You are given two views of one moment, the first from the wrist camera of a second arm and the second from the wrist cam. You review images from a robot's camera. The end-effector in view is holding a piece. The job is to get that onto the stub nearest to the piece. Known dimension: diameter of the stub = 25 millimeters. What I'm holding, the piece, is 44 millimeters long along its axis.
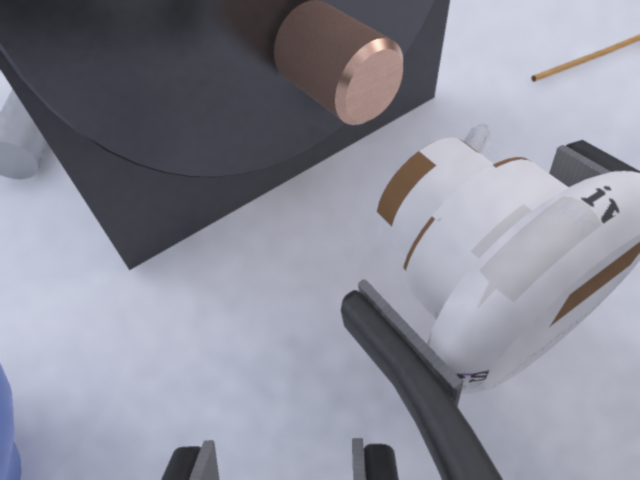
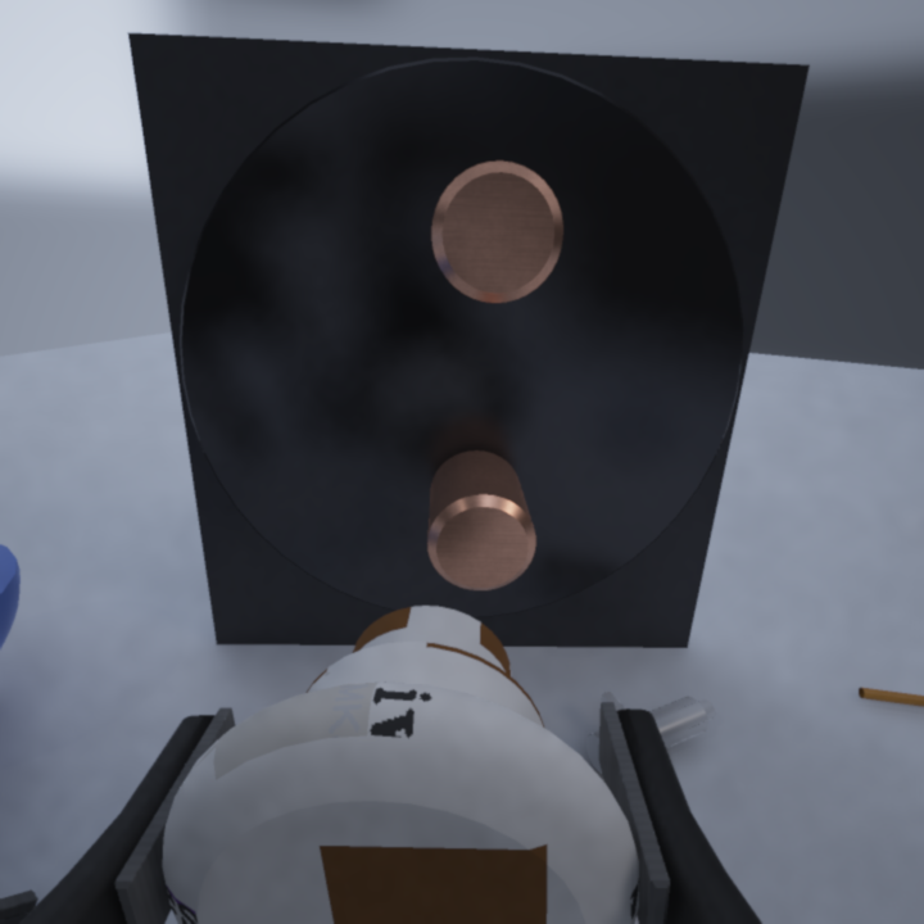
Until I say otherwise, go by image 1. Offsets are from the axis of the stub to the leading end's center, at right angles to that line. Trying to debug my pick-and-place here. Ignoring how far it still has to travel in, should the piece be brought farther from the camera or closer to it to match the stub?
Farther

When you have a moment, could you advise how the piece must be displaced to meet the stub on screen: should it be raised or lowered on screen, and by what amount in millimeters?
Raised, 14.0 mm

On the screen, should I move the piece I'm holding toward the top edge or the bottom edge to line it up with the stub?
top

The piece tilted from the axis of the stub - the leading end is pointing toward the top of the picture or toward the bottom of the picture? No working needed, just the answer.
Up

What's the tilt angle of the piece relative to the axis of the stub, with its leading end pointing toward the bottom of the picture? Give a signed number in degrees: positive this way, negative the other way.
-3

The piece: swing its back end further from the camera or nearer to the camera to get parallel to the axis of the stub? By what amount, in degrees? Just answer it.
3° further

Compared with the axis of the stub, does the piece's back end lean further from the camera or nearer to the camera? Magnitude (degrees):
3° nearer
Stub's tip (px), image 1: (374, 87)
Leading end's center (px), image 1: (422, 188)
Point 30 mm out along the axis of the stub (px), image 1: (457, 141)
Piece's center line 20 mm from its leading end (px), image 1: (481, 240)
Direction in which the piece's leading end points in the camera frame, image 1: [-0.55, -0.64, 0.54]
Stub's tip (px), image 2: (482, 548)
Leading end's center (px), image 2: (430, 673)
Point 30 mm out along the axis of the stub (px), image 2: (492, 632)
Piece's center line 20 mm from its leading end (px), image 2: (417, 765)
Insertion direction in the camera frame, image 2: [-0.03, -0.36, 0.93]
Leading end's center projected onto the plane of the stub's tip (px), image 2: (433, 581)
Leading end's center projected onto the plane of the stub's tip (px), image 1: (344, 129)
